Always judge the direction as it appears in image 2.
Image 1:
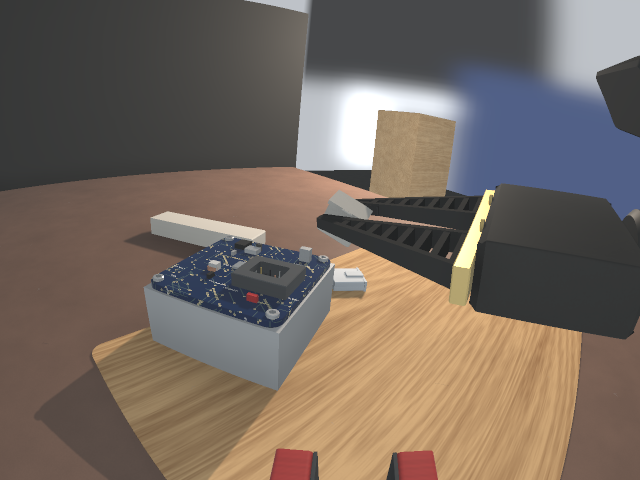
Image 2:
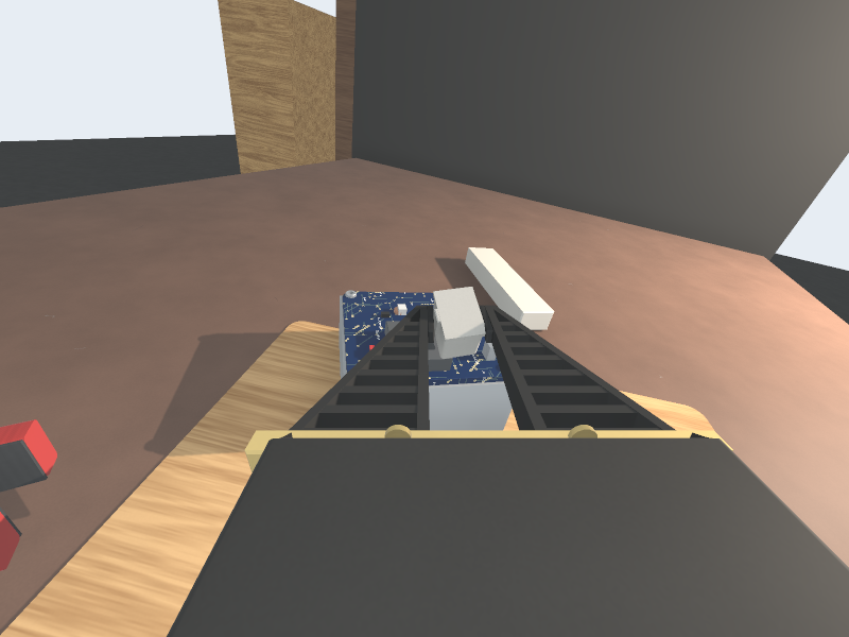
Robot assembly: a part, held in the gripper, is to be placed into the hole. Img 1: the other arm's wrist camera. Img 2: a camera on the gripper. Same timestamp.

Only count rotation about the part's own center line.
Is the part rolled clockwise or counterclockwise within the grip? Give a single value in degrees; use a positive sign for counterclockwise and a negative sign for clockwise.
11
